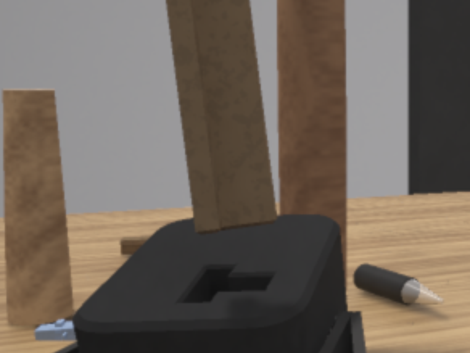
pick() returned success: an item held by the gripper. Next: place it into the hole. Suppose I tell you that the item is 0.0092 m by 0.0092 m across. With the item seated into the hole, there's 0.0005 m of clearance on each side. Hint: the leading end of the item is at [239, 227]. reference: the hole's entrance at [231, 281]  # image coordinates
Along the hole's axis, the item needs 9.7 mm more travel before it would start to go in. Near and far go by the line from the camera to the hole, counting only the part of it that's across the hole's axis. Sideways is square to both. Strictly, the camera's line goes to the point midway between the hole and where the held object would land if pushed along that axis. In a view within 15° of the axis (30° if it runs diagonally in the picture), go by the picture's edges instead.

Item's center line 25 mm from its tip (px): [215, 33]
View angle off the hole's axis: 64°
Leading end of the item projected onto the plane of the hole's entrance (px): [249, 294]
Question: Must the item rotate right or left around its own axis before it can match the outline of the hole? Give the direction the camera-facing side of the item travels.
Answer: Left
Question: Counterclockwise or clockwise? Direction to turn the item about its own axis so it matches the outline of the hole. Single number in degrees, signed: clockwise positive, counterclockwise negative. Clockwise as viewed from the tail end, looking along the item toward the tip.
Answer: 13
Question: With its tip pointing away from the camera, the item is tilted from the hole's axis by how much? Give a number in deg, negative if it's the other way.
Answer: -18
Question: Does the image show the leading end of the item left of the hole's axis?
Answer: No
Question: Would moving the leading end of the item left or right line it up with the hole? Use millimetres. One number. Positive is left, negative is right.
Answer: 2.1
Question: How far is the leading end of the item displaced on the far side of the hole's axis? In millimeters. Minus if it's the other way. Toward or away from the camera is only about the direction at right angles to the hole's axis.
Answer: -4.8
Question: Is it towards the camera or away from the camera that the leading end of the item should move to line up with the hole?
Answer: Away
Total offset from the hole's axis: 5.2 mm
